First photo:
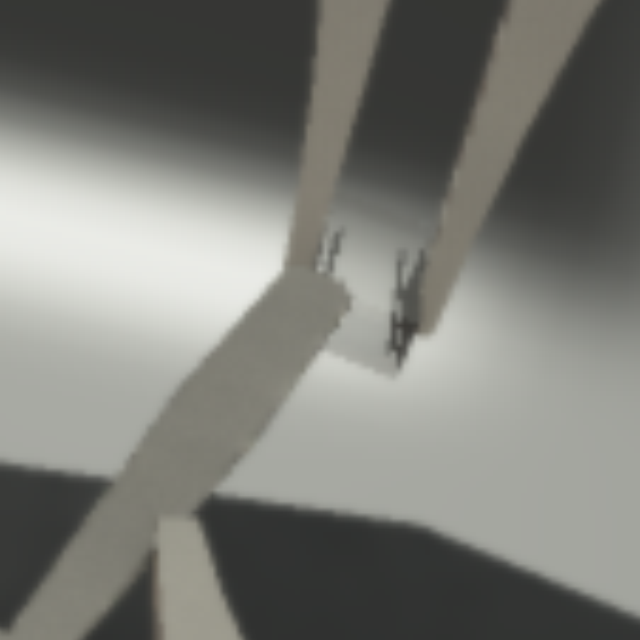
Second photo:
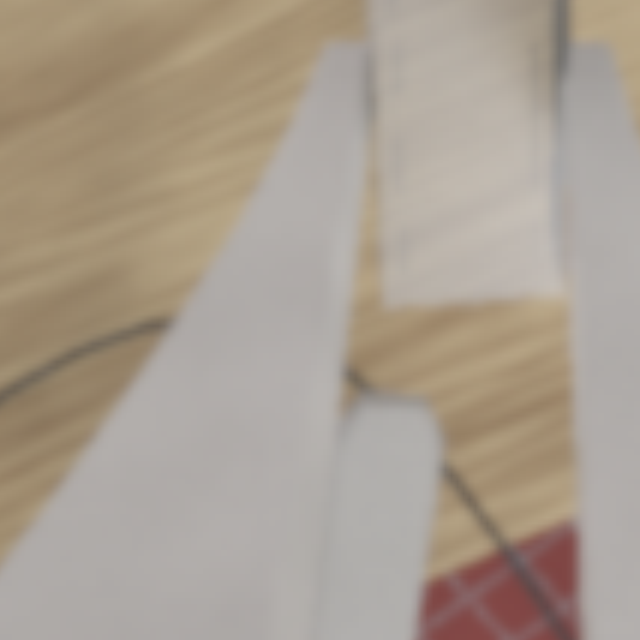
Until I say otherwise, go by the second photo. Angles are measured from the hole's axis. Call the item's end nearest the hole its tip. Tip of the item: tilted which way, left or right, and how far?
8° to the right
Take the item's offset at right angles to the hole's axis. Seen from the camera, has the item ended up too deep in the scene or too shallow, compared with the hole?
Too shallow
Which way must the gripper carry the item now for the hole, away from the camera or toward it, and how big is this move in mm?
Away from the camera, 7.3 mm.
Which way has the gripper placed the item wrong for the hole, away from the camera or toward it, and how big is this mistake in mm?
Toward the camera, 7.3 mm.
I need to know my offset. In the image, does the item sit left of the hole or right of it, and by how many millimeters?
Left of it, 6.4 mm
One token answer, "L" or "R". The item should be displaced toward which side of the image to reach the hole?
R
